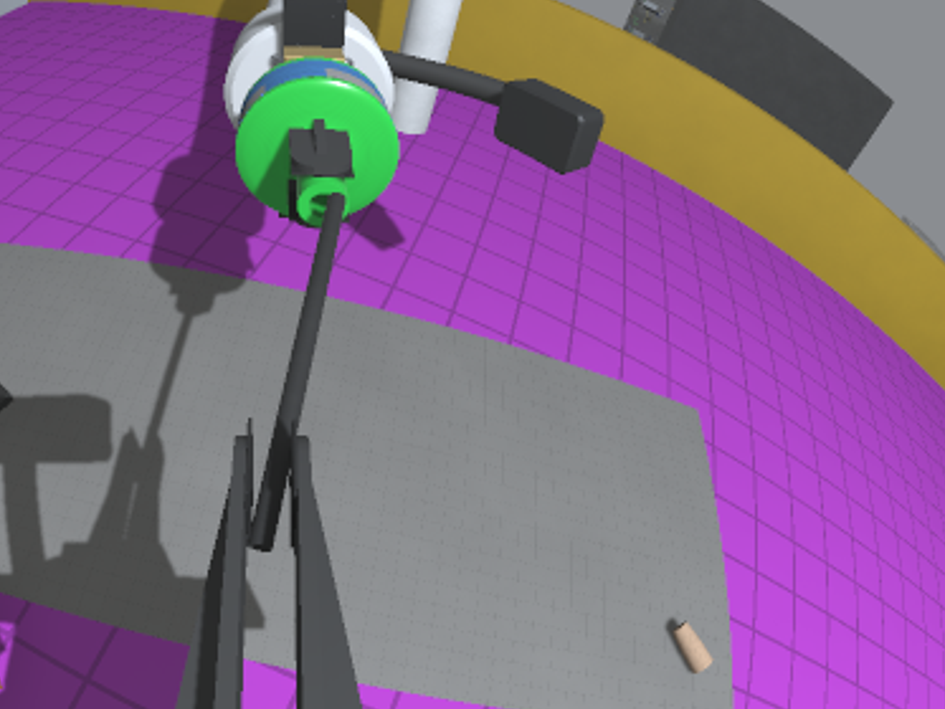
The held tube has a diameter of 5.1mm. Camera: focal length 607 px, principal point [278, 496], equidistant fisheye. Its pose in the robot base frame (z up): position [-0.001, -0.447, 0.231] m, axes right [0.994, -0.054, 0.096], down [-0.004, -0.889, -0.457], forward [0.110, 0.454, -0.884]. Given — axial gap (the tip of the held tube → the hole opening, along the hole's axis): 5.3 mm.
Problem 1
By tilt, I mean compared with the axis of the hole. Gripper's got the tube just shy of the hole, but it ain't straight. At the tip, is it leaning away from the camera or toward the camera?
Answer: Toward

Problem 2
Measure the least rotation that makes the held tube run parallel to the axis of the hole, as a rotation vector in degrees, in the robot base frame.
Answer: [-13, 2, 10]

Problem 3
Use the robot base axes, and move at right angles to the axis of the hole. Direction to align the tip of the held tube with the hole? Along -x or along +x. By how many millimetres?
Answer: 3 mm -x

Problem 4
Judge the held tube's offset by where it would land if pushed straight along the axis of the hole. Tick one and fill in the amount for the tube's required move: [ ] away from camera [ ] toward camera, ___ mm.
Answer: Away from camera, 5 mm

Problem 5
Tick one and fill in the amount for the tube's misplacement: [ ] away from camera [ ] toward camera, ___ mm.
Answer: Toward camera, 5 mm

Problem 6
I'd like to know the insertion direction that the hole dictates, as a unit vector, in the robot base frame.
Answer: [0.07, 0.99, -0.09]

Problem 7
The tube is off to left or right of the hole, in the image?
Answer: Right

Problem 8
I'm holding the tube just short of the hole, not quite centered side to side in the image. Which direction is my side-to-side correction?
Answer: Leftward.

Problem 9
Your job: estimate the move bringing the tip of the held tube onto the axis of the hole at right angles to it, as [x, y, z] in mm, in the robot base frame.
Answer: [-2.8, -0.3, -5.7]

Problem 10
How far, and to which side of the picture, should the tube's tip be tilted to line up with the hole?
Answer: 13° to the left
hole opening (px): [323, 205]
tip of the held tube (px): [337, 198]
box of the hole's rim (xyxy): [308, 193, 338, 217]
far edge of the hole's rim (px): [325, 217]
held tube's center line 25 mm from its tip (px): [323, 261]
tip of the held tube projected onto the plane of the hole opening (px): [335, 190]
